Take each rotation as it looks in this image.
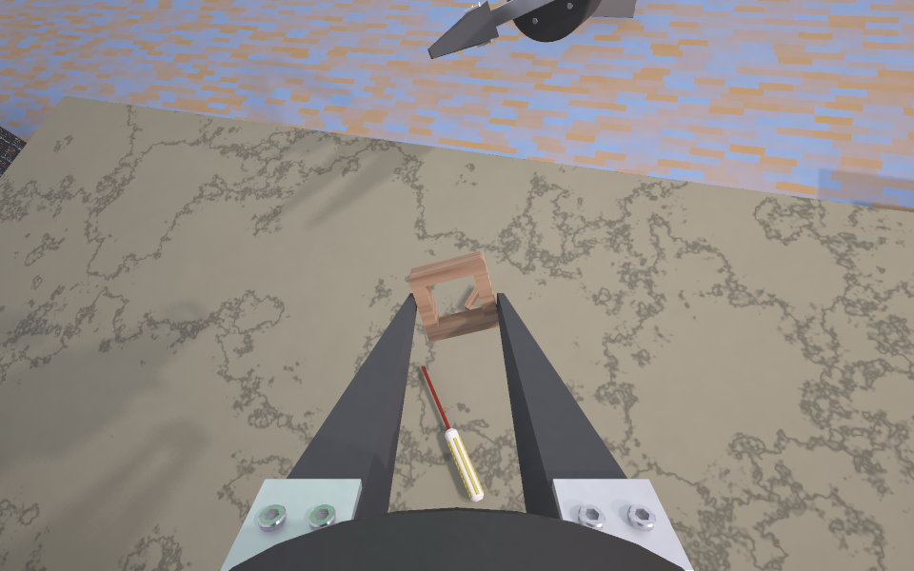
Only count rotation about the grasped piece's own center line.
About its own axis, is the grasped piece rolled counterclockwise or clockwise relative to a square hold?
counterclockwise

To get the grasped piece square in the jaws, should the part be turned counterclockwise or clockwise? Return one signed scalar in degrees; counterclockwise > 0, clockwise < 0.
-15
